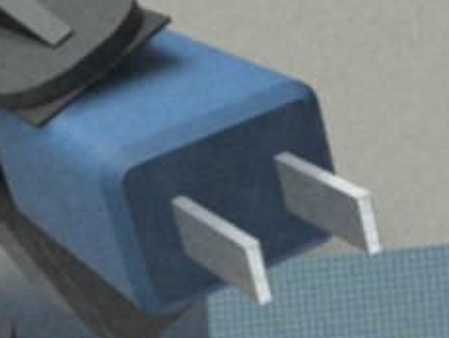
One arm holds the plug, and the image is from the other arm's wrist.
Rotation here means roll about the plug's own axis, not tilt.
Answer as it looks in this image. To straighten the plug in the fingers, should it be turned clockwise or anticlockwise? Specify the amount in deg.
Anticlockwise, 18°
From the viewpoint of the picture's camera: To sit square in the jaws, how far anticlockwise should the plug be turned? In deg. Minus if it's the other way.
18
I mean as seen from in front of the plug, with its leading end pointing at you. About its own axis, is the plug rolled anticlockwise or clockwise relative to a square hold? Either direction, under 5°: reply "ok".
Clockwise
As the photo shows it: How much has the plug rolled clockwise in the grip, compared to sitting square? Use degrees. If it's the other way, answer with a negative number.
18
